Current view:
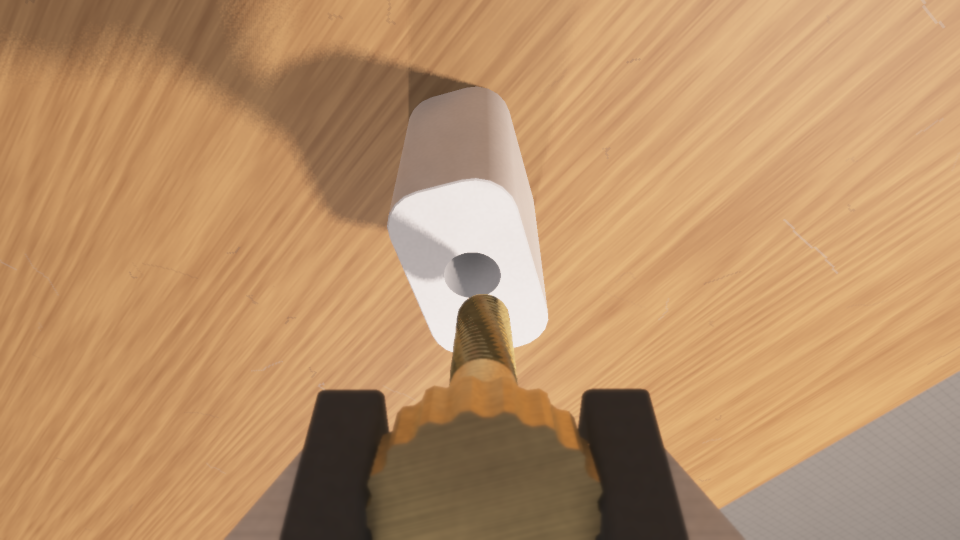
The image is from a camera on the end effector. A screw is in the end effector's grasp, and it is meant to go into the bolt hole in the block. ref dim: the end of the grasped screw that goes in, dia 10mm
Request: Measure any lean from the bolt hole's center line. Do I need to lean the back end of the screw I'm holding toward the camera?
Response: No.
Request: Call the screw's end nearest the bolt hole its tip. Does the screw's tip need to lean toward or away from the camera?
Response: It needs to lean toward the camera.
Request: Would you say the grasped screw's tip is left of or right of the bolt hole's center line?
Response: Right
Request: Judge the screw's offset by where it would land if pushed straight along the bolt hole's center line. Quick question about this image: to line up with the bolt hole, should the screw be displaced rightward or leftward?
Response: It should be displaced leftward.
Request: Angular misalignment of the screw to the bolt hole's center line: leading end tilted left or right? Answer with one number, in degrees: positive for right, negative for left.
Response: 0
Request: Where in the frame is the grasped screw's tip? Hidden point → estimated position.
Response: (483, 318)
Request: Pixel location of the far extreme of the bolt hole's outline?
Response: (472, 297)
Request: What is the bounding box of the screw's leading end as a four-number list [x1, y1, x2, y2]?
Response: [457, 293, 508, 342]
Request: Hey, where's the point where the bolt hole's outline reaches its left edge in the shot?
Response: (444, 275)
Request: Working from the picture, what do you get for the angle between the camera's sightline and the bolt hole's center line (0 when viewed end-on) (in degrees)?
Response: 37°
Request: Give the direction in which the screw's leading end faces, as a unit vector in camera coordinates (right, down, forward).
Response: [0.00, -0.26, 0.96]
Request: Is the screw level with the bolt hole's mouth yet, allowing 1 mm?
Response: No
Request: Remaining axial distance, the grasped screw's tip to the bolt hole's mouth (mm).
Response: 13.9 mm
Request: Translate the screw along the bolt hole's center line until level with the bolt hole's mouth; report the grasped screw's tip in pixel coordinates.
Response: (482, 273)
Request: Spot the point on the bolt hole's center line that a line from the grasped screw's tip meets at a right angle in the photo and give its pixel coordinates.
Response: (471, 320)
